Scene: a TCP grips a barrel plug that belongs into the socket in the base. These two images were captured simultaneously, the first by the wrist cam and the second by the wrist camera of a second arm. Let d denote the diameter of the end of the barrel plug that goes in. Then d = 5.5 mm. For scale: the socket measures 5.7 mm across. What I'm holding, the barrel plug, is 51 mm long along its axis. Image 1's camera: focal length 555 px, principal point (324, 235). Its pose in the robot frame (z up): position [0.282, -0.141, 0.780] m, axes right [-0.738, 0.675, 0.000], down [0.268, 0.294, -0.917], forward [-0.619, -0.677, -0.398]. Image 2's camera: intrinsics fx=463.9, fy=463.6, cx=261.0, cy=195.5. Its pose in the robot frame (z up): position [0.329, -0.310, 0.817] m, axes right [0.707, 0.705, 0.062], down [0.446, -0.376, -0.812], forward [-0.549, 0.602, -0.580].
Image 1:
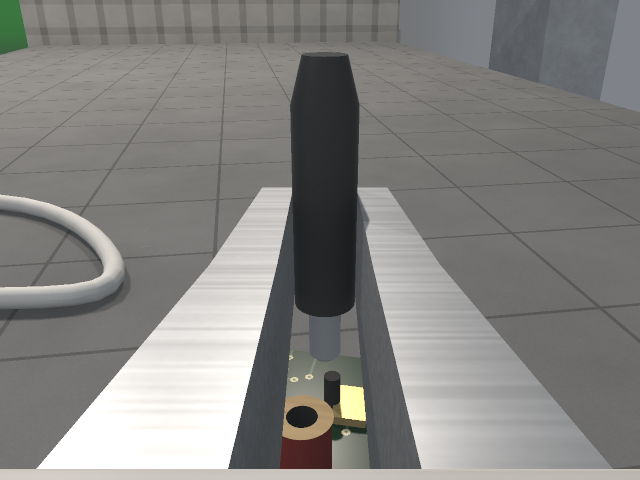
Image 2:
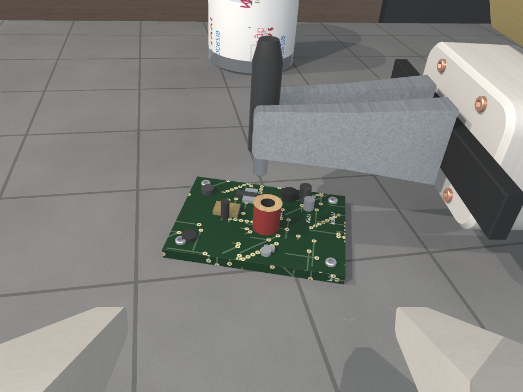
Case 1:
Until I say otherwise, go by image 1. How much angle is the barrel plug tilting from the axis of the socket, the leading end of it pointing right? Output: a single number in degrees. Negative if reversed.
0

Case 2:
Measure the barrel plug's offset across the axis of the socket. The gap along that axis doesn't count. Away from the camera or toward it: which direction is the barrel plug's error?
Away from the camera.

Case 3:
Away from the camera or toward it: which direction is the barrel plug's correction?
Toward the camera.

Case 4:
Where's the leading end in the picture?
(324, 355)

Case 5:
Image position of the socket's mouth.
(301, 416)

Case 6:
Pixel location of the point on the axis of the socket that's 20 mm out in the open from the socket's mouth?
(299, 321)

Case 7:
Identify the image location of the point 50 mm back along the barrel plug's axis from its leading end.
(324, 62)

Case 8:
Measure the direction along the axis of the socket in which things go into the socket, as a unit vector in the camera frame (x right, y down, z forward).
[0.00, 0.92, 0.40]

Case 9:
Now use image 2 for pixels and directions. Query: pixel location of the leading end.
(259, 173)

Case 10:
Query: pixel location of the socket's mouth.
(267, 202)

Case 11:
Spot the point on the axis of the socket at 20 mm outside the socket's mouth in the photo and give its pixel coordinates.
(271, 158)

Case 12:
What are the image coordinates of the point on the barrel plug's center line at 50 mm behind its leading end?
(269, 42)

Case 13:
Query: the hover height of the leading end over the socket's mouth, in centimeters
1.07 cm

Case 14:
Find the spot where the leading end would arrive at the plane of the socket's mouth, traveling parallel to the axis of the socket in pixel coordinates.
(258, 196)

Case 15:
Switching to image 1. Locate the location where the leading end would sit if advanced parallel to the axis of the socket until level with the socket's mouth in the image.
(324, 402)
